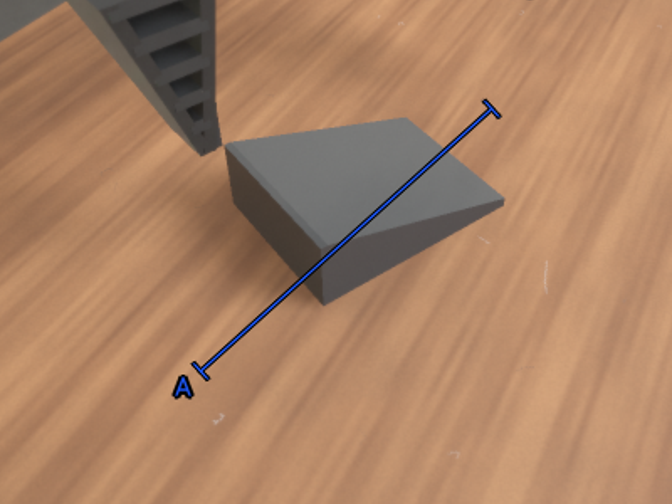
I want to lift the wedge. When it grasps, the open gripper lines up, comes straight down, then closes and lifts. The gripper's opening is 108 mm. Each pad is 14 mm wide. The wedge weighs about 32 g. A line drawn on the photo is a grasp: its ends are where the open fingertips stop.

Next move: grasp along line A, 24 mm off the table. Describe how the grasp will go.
The fingers miss it, and close on air.
